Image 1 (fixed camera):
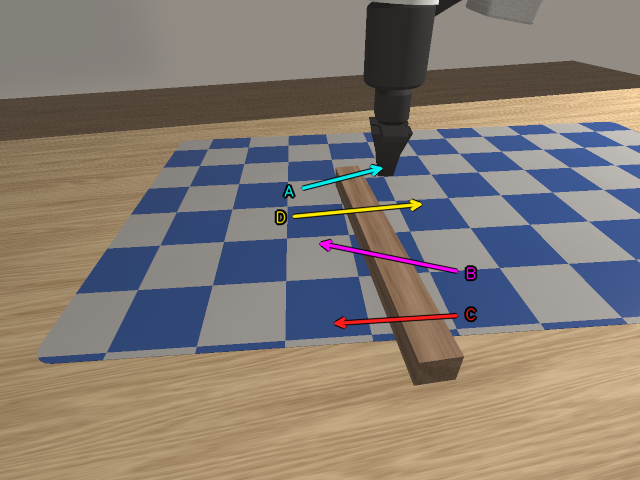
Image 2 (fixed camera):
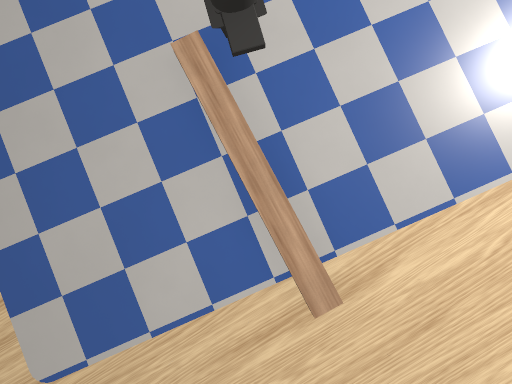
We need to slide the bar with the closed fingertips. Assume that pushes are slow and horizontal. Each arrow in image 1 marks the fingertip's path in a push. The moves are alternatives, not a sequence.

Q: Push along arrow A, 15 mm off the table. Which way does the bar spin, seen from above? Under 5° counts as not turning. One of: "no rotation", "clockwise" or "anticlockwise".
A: clockwise

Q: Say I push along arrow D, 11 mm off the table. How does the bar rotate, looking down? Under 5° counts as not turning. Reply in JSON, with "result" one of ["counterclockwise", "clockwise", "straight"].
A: {"result": "clockwise"}
